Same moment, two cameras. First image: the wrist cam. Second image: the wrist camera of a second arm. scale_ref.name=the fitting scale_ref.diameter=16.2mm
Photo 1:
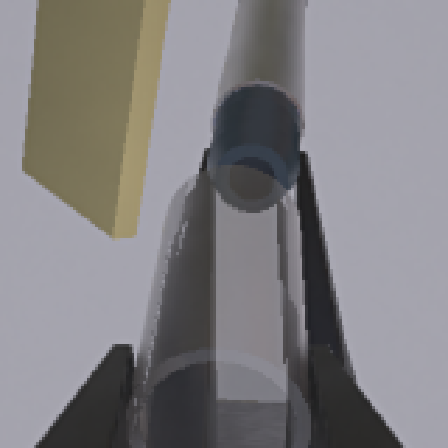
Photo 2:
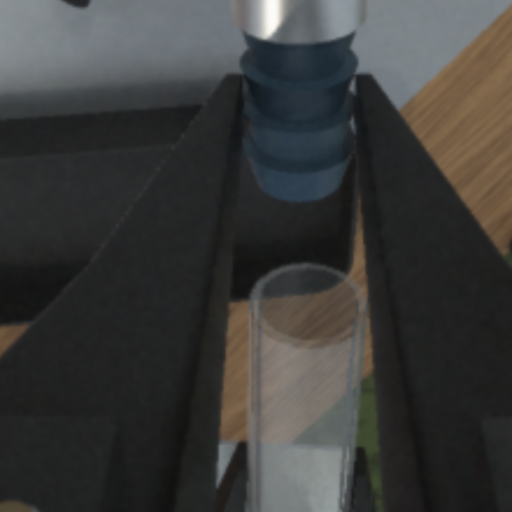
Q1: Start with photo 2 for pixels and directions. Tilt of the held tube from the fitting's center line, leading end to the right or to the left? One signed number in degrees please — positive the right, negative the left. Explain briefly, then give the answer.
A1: Leading end at (308, 302)
30 mm back along its center line: (302, 426)
If it were straight, that would be at (307, 426)
The difference has a component of 5.0 px to the left
At about 5.51 px/mm, that's 5.0 / 5.51 = 0.9 mm
Its rear end leans asin(0.9 / 30) = 2° that way, so its leading end points to the right
Answer: 2
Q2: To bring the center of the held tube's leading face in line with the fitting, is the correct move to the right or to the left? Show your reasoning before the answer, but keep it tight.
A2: Leading end at (308, 302), fitting at (298, 175)
Gap along the axis ≈ 28.8 mm
Pushed straight on, it lands at (309, 159)
Its miss has a component of 10.3 px to the right
Scale that way ≈ 6.71 px/mm
Offset = 10.3 / 6.71 = 1.5 mm
Answer: left
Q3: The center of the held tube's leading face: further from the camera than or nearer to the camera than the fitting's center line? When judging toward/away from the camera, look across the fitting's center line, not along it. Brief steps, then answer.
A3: Photo 2: leading end at (308, 302), fitting at (298, 175)
Photo 1: leading end at (232, 227), fitting at (251, 178)
Let g be the gap along the axis, d the offset away from photo 2's camera, and s the offset to the right in photo 2
s ≈ 1.5 mm
In photo 2 it looks 20.9 mm out along the axis: 0.81 g - 0.59 d = 20.9
In photo 1 it looks 7.3 mm out along the axis: 0.38 g - 0.92 d + 0.09 s = 7.3
Solving: g = 28.8 mm, d = 4.1 mm
Answer: further
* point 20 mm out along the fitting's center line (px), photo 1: (245, 228)
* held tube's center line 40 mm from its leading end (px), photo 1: (221, 377)
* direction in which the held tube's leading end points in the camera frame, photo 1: [0.04, -0.49, 0.87]
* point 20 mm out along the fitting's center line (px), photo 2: (298, 279)
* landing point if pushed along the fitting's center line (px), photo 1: (242, 155)
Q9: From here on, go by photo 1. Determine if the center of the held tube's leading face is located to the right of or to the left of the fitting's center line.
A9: left
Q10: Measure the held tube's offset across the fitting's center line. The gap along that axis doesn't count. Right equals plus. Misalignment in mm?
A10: -2.0 mm
